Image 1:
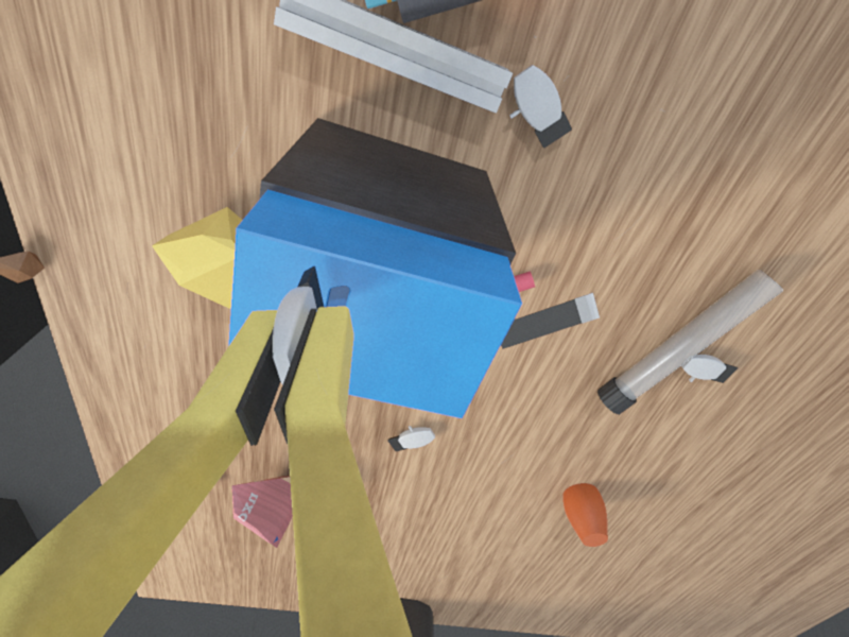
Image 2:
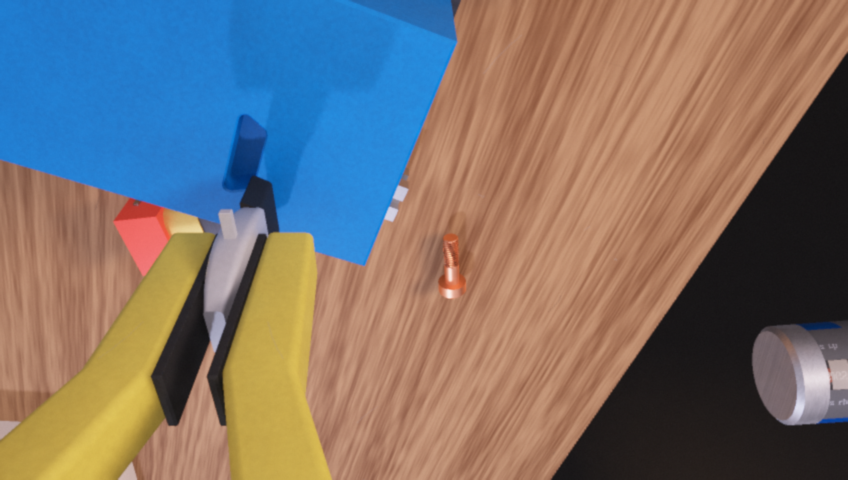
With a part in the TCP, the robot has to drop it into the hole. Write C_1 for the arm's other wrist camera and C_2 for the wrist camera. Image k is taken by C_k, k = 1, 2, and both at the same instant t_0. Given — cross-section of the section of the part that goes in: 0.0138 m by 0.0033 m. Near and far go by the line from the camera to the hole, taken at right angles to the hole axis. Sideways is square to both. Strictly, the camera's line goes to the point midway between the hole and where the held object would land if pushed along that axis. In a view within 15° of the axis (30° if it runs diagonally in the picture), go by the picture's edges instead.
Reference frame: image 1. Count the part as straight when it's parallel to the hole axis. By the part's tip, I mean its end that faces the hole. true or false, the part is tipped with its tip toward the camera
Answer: false

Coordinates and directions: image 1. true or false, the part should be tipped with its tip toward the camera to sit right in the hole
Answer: true

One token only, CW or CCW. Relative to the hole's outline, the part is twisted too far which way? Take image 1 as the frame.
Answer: CCW

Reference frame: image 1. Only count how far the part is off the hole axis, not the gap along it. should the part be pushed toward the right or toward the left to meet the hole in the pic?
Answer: toward the right

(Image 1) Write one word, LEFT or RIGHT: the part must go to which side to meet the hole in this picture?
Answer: RIGHT

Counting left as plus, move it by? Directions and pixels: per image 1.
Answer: -7 mm

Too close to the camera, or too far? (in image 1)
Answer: Too close.
